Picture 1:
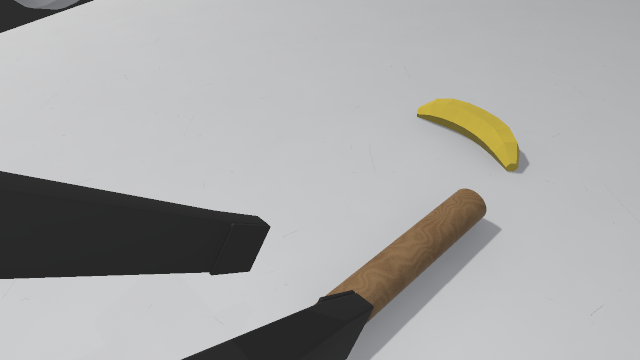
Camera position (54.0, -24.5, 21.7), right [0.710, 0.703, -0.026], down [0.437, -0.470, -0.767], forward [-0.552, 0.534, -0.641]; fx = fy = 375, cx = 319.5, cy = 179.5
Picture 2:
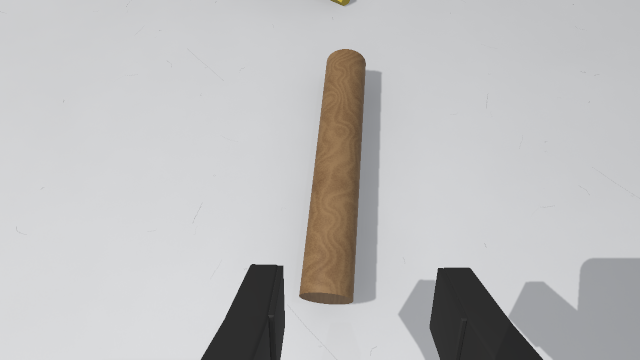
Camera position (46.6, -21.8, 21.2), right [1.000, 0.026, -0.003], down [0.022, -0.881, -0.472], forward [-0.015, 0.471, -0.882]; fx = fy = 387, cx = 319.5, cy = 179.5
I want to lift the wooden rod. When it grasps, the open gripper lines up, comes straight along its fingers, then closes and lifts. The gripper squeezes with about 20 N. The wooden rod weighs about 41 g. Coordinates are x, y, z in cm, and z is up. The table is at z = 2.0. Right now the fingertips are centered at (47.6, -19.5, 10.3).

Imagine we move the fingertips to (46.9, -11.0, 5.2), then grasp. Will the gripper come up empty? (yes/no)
yes

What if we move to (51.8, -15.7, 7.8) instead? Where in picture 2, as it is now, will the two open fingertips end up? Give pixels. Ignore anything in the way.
(408, 209) and (517, 211)

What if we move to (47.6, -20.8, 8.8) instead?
(285, 350) and (425, 352)

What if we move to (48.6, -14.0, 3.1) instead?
(323, 213) and (404, 214)

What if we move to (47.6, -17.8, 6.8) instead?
(295, 267) and (404, 269)

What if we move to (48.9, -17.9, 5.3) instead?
(330, 280) and (430, 282)
